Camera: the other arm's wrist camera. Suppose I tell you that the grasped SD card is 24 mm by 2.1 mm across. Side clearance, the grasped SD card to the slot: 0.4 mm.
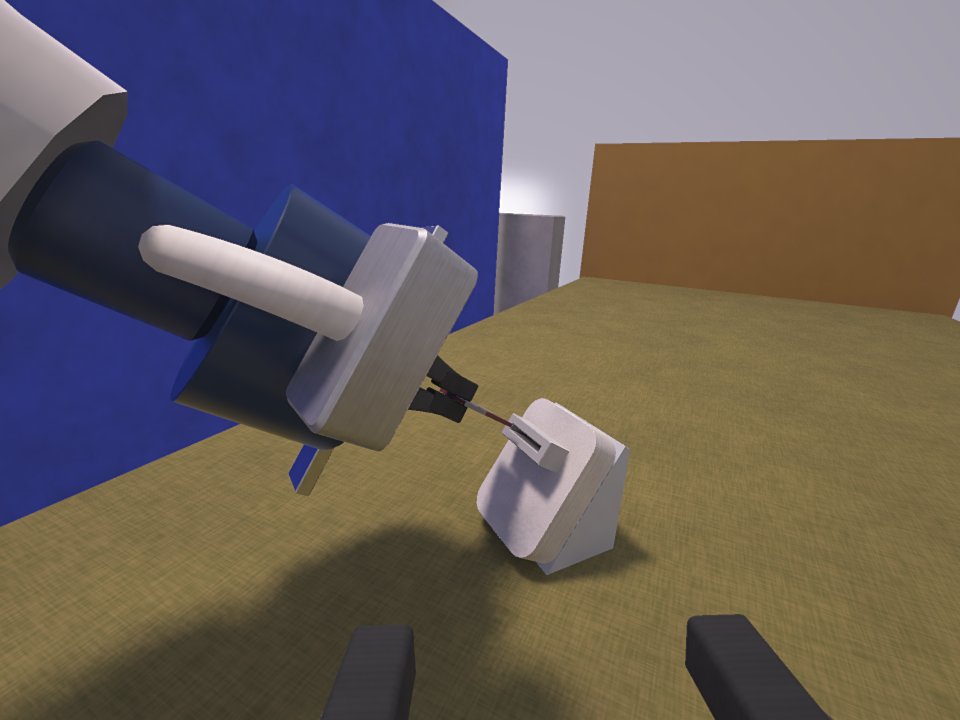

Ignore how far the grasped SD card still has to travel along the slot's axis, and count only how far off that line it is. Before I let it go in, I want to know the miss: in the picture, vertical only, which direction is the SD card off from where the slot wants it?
Up
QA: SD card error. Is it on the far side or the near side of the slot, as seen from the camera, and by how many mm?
Far side, 15.9 mm
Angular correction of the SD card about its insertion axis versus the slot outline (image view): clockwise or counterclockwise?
clockwise
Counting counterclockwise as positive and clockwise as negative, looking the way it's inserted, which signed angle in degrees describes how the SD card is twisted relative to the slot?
6°
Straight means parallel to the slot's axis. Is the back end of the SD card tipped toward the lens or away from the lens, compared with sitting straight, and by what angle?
Toward the lens, 2°
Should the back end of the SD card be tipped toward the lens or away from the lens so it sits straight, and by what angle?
Away from the lens, 2°
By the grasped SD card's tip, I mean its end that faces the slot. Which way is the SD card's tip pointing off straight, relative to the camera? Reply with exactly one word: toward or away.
away
